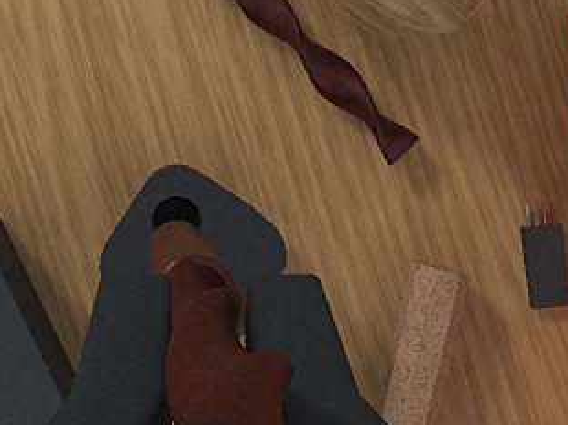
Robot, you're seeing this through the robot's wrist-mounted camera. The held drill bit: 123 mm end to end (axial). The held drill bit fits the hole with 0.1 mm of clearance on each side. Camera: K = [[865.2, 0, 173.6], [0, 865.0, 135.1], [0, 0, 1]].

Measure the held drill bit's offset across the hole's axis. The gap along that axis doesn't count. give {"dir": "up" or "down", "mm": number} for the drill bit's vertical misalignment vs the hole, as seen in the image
{"dir": "down", "mm": 2.3}
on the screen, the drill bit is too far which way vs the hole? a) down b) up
a
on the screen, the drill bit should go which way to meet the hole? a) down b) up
b
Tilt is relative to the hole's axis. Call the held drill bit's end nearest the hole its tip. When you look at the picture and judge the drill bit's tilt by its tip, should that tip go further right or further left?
The tip should go further right.
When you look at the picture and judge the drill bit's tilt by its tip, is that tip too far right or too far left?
The tip is too far left.
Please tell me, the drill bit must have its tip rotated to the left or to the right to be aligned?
To the right.
